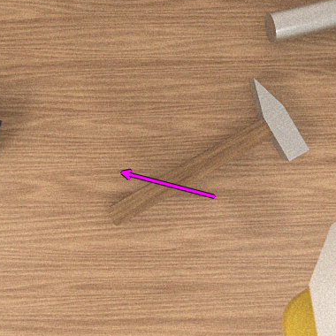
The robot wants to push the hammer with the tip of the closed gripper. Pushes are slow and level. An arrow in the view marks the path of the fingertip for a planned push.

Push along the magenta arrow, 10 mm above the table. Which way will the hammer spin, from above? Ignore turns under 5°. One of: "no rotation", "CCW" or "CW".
CW
